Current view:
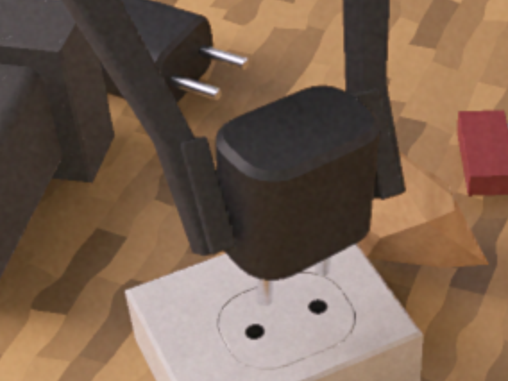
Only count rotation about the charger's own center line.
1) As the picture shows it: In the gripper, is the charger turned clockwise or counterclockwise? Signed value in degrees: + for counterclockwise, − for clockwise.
11
